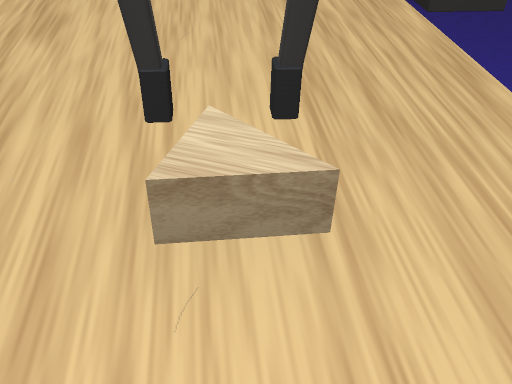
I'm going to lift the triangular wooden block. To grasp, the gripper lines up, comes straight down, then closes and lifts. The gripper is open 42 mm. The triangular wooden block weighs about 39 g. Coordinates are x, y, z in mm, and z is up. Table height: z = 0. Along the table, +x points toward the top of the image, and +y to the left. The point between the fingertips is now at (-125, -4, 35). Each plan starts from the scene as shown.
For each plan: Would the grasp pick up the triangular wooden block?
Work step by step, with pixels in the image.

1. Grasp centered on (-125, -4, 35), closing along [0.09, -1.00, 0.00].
Open fingertips: (172, 115) and (270, 113)
Their height above the table: 35 mm
Way in: clear.
Between the pads: nothing. They close 3 mm short of it.
Answer: No

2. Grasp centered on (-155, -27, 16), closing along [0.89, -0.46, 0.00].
Open fingertips: (253, 224) and (297, 168)
Their height above the table: 16 mm
Way in: clear.
The fingers overlap it by 16 mm from their tips.
Width at the pads: 25 mm
Once gripped, the pads press on it about 25° from head-on.
Weight: about 39 g
Center of mass: (231, 180), 21 mm horizontally from the middle of where it's gripped
The pads can hold that.
Answer: Yes
